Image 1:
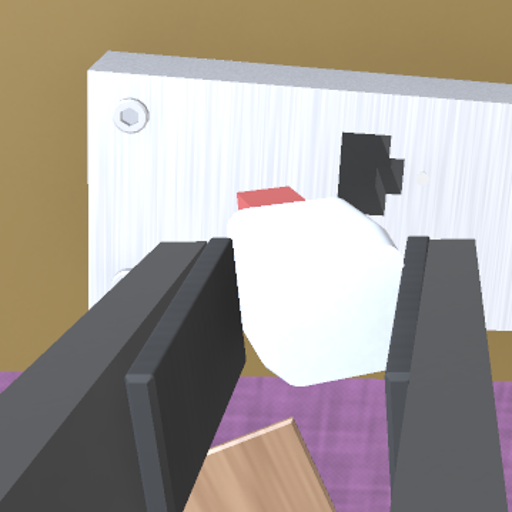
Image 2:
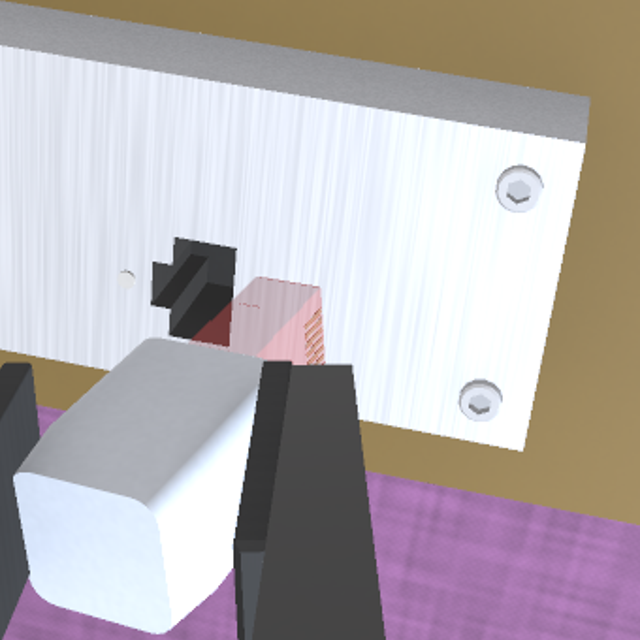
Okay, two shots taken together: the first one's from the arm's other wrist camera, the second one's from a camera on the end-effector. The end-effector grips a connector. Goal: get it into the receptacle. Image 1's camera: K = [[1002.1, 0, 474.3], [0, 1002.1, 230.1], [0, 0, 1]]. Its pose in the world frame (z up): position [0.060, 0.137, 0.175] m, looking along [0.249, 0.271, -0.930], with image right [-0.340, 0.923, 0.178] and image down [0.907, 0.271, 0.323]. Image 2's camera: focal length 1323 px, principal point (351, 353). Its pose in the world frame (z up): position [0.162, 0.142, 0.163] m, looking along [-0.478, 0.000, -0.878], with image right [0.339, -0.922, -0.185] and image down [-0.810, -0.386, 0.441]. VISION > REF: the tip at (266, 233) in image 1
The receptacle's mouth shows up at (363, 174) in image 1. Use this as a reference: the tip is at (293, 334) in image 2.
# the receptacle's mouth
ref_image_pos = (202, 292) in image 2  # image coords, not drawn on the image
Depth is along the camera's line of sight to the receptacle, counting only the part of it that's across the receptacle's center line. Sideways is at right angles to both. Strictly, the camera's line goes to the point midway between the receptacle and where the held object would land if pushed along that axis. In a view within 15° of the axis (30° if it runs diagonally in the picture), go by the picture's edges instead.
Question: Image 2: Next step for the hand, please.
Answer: Tilt the connector's rear end 9° right and 11° closer to the camera, pivoting on its tip. Roll it 8° clockwise, as seen from its rear end. Move the connector 10.1 mm left and 9.5 mm farther from the camera. Then push it straight in.
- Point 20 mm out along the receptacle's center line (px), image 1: (375, 218)
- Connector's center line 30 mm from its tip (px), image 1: (328, 300)
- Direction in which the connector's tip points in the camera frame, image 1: [-0.39, -0.22, 0.89]
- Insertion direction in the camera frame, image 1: [-0.18, -0.32, 0.93]
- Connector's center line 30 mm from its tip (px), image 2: (127, 514)
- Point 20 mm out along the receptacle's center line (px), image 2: (142, 377)
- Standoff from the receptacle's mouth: 14.3 mm
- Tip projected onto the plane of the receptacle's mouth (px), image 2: (324, 276)
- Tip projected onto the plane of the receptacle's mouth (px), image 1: (268, 200)
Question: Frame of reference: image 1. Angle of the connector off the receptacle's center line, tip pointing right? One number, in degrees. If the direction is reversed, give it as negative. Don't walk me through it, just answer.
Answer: -13
